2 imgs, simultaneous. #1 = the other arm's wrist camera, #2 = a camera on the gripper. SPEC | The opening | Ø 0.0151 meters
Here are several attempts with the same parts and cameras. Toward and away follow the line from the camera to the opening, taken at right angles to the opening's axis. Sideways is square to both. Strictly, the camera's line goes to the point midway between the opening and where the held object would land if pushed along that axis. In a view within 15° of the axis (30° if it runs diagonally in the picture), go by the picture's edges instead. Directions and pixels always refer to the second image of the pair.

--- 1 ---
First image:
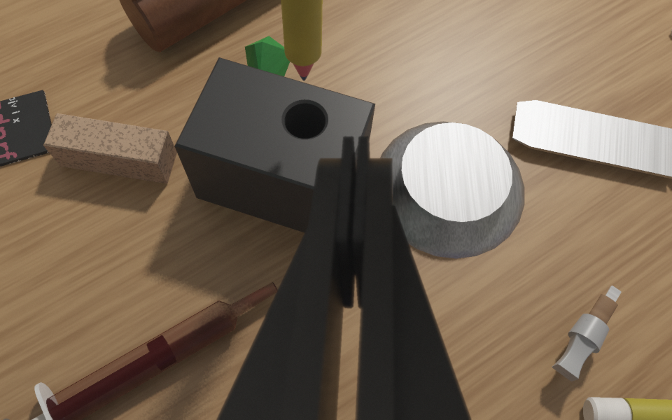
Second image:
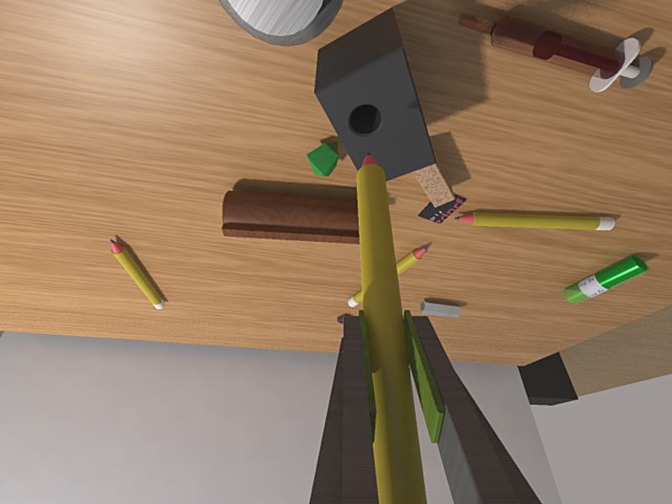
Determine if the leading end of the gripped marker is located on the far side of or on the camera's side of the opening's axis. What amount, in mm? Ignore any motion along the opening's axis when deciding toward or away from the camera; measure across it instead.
0 mm
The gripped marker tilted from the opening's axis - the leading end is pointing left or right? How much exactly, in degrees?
0°
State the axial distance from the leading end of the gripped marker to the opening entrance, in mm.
25 mm

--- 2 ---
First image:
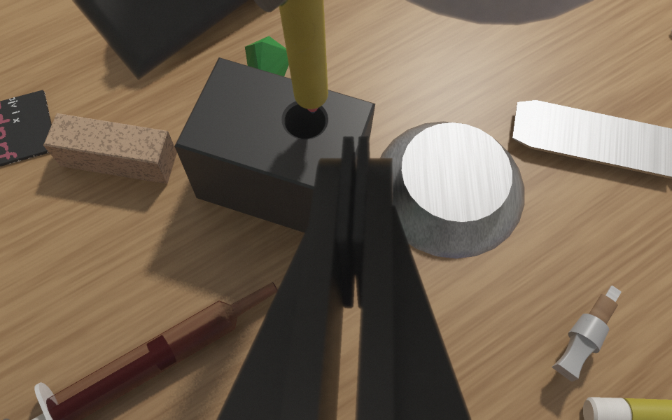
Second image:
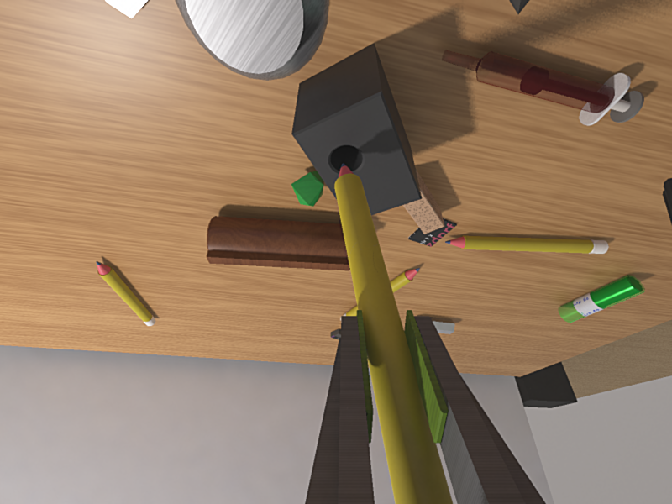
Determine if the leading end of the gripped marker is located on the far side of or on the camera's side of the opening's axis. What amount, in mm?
Camera's side, 3 mm
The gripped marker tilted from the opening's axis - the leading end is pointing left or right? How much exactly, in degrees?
Left, 8°
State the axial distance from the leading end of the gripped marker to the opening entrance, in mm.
6 mm

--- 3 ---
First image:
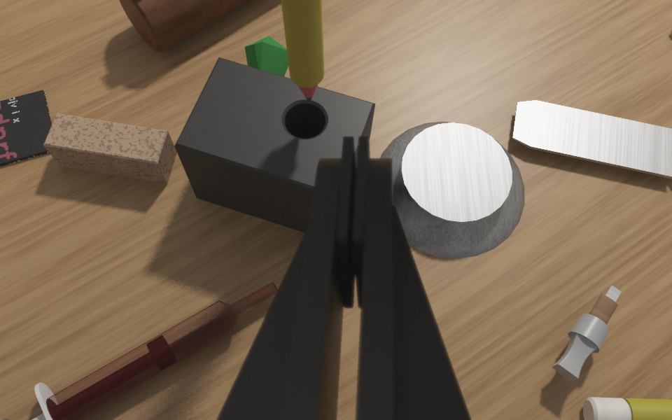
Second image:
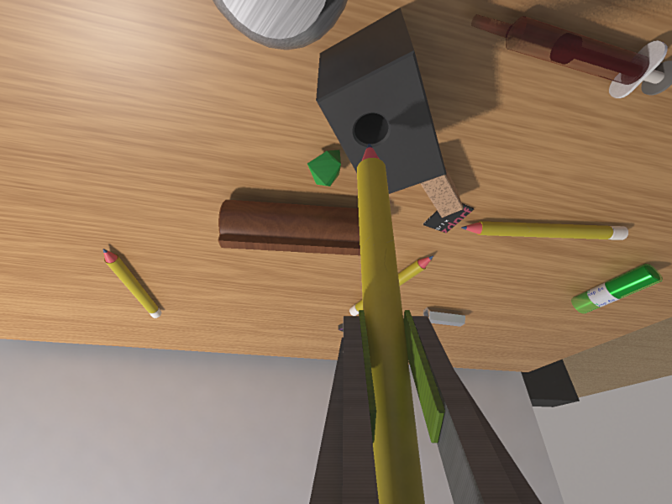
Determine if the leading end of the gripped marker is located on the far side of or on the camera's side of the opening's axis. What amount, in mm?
Camera's side, 1 mm
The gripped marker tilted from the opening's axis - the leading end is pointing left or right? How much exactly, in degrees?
0°
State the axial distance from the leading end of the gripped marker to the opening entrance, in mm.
11 mm

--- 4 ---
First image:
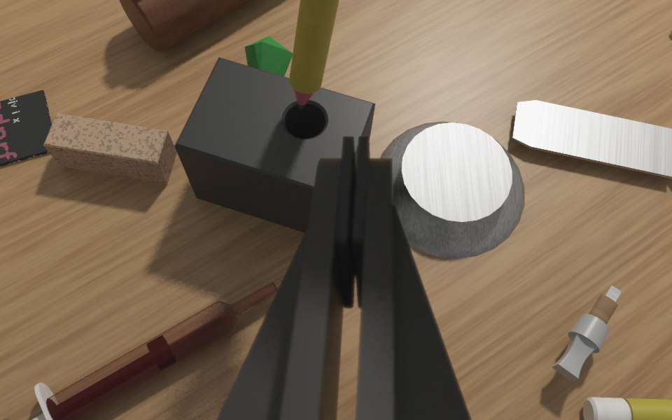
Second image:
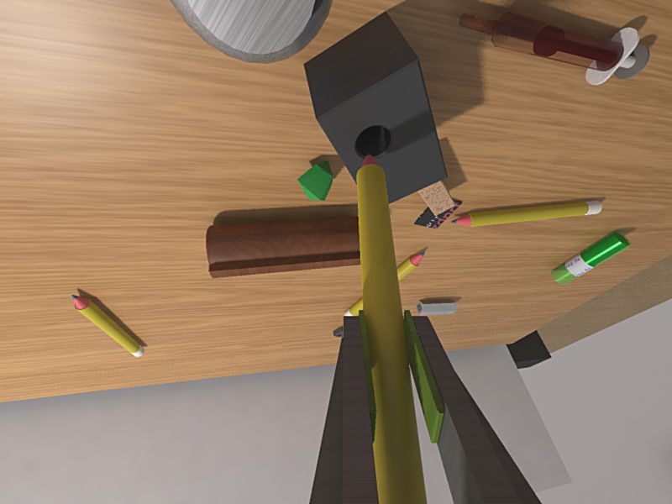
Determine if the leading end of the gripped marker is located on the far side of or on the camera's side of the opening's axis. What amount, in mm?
Far side, 3 mm
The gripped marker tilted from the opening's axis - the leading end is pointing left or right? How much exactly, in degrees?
Right, 9°
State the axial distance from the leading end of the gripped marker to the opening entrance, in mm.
0 mm
